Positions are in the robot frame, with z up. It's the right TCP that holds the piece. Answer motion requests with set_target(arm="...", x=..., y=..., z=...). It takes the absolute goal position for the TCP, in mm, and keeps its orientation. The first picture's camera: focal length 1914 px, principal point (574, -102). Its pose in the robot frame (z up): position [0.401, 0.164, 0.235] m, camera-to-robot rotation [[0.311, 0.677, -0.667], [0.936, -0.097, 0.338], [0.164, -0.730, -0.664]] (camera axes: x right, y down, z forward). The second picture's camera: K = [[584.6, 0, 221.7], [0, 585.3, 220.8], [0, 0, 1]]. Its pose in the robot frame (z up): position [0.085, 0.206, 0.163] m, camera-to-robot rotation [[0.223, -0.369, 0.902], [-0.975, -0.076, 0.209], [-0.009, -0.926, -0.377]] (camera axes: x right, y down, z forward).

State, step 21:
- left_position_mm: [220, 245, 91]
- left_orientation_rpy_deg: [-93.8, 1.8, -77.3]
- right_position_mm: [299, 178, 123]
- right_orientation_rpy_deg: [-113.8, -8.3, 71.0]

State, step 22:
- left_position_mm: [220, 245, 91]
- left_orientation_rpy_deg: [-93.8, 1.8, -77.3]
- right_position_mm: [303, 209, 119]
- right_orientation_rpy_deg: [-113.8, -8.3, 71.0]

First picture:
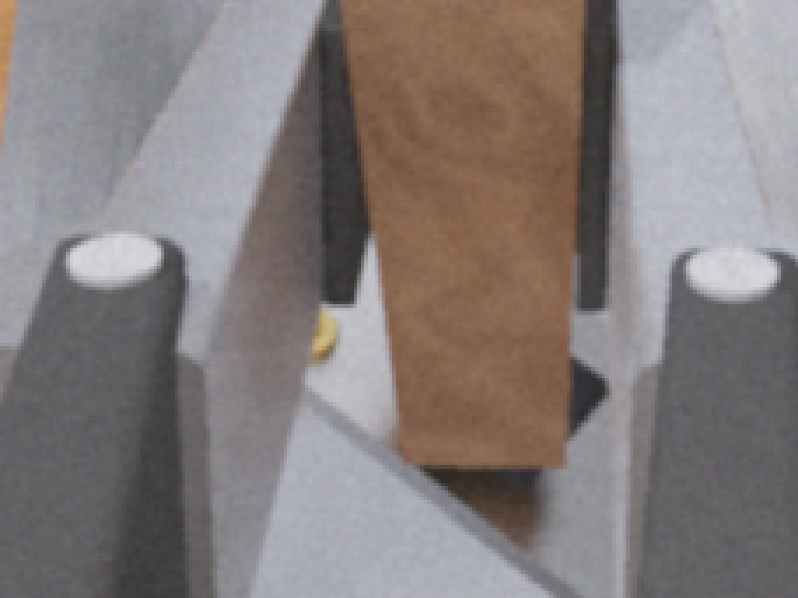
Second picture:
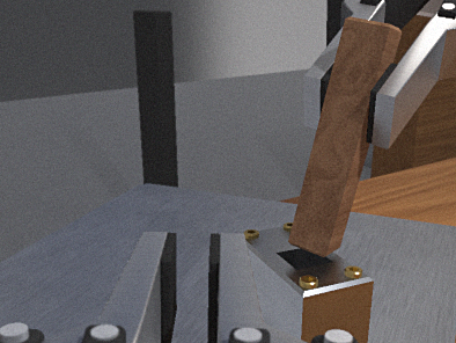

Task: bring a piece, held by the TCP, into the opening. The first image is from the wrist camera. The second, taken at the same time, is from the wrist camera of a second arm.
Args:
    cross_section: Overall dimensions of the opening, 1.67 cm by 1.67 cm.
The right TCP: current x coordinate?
303

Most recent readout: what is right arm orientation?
[-113.8, -8.3, 71.0]
